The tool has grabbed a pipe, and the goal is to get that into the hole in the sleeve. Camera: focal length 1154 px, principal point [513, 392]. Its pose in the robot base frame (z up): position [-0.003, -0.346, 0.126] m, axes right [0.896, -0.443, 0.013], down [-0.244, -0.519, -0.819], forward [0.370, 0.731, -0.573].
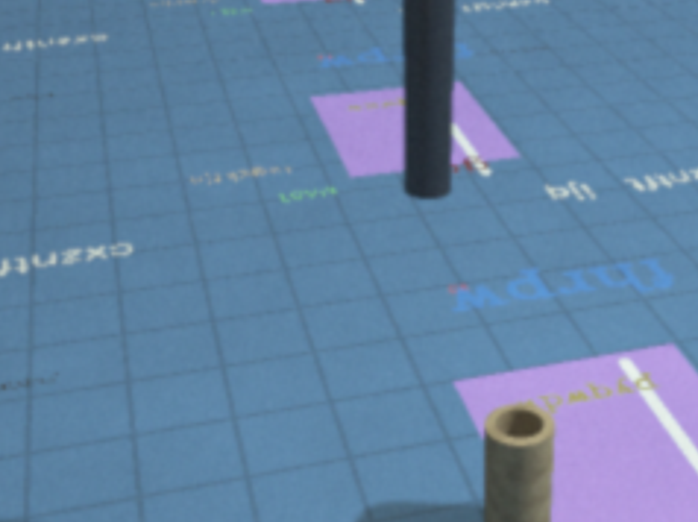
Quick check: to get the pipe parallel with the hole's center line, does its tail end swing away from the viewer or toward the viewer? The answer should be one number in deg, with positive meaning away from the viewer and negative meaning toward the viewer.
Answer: 0.9
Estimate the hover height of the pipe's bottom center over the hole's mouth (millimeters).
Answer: 50 mm
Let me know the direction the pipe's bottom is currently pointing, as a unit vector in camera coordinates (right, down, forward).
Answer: [-0.05, 0.81, 0.59]
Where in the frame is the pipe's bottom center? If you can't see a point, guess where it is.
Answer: [427, 188]
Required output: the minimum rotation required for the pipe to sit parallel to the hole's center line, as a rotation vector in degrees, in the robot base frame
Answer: [-2, -2, 0]
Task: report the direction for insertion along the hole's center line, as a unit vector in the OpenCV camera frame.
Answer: [-0.01, 0.82, 0.57]
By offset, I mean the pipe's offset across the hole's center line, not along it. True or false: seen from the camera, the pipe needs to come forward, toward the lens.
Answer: False
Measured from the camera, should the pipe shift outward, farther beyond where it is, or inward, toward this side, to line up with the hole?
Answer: Outward
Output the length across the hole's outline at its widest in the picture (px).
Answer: 49 px
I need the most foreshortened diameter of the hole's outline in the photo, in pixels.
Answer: 29 px
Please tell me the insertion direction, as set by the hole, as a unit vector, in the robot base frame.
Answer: [0.00, 0.00, -1.00]
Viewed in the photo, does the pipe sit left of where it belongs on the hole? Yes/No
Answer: Yes
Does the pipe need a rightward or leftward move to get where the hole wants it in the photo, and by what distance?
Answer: Rightward, 15 mm
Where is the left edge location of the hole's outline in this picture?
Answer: [495, 423]
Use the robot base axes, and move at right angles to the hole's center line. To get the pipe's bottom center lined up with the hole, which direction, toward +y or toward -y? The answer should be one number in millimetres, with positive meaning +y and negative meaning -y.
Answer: -1
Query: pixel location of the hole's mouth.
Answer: [519, 423]
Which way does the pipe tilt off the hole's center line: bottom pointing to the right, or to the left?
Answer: left
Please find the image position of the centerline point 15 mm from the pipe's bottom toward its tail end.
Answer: [428, 96]
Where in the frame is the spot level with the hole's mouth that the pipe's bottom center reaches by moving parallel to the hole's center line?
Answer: [435, 444]
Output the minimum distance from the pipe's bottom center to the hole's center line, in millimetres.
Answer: 17 mm
